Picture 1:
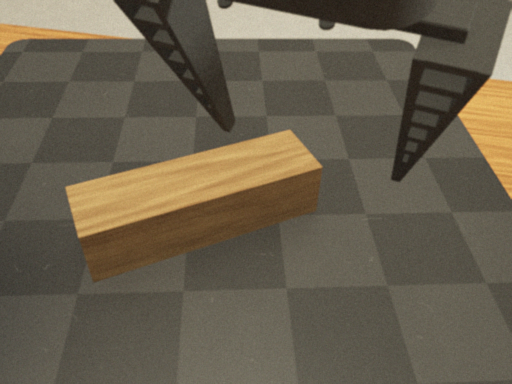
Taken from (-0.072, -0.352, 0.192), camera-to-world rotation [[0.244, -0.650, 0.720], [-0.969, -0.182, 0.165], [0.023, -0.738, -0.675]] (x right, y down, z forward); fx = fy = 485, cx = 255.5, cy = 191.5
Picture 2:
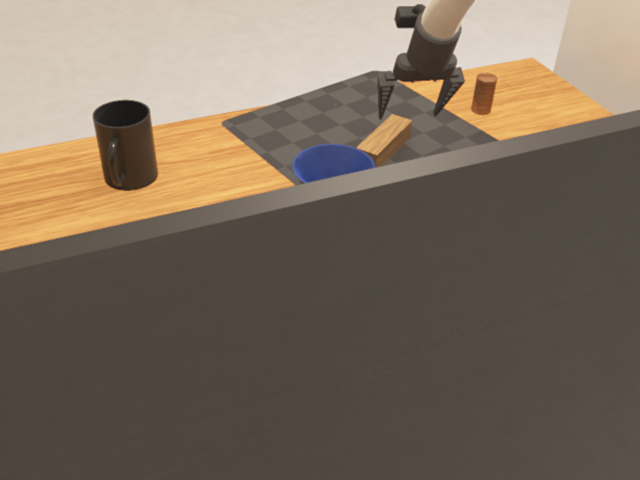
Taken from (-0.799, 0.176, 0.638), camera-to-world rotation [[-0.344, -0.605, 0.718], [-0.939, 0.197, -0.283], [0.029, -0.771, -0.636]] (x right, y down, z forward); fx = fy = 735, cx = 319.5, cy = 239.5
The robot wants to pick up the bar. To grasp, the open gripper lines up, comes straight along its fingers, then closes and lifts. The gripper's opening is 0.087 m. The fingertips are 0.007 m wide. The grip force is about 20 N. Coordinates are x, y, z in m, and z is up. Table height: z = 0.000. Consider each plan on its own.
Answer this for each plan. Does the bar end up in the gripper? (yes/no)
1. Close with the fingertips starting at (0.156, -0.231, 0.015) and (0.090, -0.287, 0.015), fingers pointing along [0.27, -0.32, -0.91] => no
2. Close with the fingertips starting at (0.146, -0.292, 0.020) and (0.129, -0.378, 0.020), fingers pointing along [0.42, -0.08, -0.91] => no
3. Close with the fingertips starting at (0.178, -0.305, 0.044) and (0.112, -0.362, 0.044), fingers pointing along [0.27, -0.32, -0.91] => no
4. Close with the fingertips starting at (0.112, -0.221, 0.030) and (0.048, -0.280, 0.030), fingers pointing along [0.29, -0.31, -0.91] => yes
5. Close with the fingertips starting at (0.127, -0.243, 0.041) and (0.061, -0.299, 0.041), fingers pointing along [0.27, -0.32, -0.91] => no
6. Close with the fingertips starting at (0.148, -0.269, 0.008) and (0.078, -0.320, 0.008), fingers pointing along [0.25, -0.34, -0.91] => yes
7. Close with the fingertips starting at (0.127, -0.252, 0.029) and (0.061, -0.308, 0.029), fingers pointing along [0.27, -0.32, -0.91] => yes
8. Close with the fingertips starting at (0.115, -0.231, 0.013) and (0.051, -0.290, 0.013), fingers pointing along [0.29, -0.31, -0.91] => yes
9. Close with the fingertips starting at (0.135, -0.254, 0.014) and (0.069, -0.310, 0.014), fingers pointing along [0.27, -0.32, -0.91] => yes
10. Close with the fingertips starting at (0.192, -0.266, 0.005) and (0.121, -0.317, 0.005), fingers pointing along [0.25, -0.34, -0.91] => no
